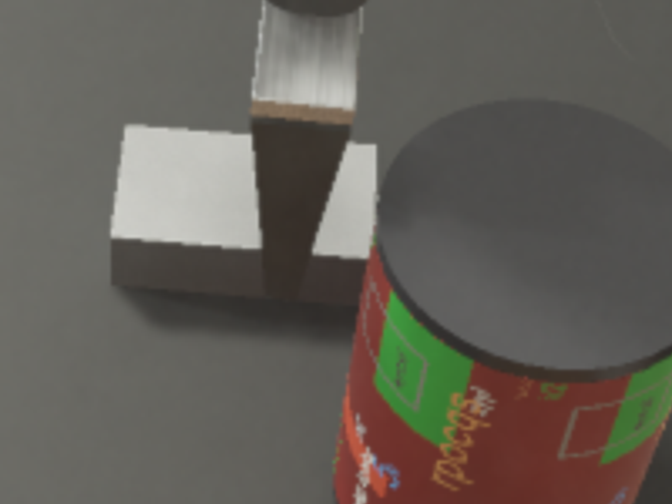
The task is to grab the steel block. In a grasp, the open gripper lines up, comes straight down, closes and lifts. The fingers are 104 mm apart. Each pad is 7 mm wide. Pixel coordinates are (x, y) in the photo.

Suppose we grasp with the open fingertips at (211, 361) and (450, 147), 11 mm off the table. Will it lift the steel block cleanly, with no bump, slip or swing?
No
